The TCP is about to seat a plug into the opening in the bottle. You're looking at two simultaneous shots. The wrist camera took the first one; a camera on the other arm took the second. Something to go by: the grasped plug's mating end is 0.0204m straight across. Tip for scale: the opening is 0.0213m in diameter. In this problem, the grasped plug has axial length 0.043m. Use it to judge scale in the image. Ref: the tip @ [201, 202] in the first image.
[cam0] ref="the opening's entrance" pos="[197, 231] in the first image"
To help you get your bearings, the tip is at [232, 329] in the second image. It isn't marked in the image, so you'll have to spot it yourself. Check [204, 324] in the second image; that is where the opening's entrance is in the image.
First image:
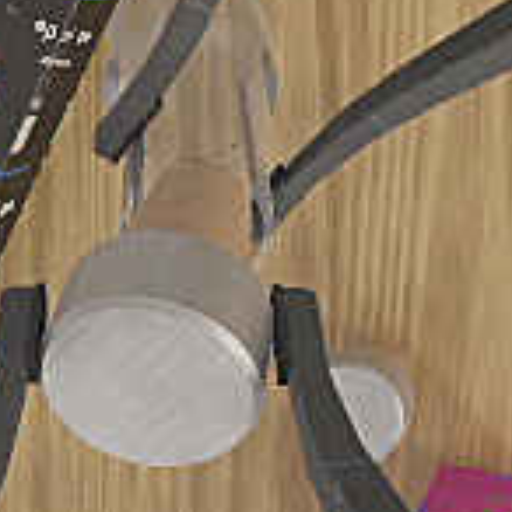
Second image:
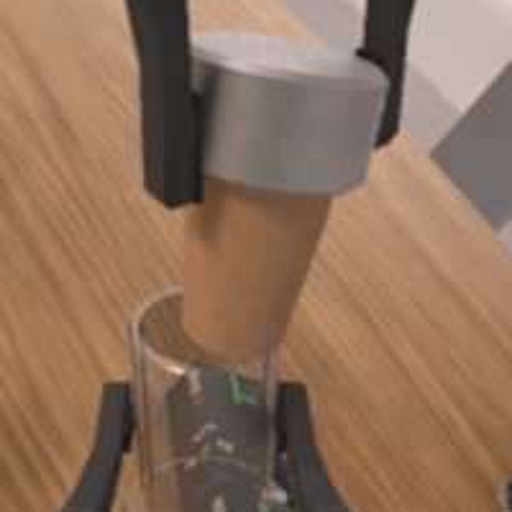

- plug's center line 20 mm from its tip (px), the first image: [178, 281]
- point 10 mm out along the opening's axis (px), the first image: [199, 269]
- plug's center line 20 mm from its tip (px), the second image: [256, 208]
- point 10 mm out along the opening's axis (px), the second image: [204, 271]
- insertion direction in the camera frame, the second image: [0.00, 0.84, 0.54]
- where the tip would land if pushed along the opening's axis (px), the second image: [232, 349]
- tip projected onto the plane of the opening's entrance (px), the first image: [200, 189]
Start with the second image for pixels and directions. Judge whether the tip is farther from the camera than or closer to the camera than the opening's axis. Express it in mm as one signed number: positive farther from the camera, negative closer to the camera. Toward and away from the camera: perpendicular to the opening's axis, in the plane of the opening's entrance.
-6.7
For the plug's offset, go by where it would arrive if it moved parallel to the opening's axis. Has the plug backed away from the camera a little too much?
No
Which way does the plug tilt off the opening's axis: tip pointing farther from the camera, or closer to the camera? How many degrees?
6° closer
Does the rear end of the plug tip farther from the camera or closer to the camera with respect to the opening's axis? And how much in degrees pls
6° farther
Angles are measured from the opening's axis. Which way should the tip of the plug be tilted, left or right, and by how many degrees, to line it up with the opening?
Right, 9 degrees
